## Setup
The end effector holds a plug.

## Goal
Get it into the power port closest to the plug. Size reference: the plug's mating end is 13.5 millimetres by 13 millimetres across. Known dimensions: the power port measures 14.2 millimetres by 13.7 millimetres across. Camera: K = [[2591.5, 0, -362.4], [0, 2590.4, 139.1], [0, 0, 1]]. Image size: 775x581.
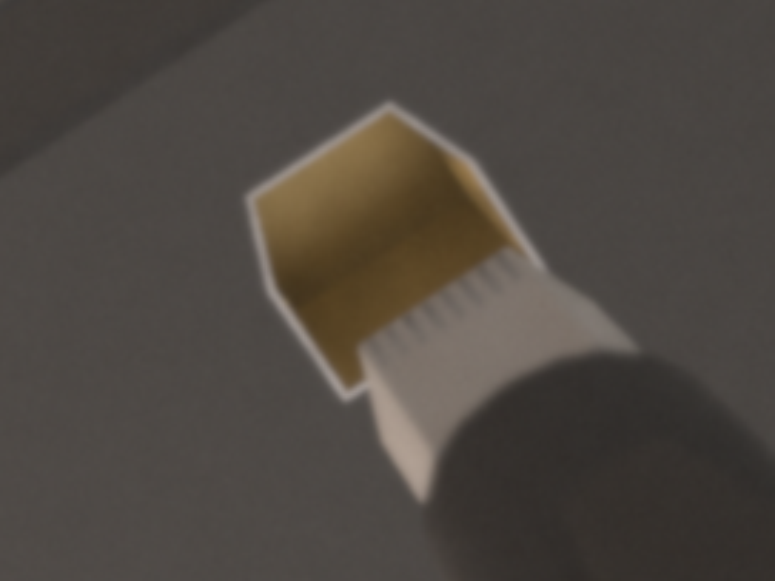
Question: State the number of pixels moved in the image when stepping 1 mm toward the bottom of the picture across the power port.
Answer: 15.6
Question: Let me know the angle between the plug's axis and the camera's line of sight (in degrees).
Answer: 28.5
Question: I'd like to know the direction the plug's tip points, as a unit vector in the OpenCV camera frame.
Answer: [0.01, -0.30, 0.96]
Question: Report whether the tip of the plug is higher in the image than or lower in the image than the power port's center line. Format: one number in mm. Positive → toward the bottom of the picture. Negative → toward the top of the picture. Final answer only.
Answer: 1
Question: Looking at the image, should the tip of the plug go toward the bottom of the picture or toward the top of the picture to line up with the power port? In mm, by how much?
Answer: 1 mm up
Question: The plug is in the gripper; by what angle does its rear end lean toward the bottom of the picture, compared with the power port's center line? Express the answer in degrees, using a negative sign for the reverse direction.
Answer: 0.0
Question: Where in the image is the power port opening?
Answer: (382, 244)
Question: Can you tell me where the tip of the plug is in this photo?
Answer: (499, 390)
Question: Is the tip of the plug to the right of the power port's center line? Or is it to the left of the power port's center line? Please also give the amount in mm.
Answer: 1 mm right
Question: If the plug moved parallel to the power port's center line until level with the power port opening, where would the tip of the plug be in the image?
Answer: (392, 255)
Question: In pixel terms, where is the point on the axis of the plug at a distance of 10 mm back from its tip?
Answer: (562, 469)
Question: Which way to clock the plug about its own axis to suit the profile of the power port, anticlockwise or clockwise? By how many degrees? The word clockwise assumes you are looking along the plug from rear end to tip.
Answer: 1.4° clockwise
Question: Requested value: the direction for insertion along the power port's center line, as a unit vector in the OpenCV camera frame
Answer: [0.01, -0.30, 0.96]
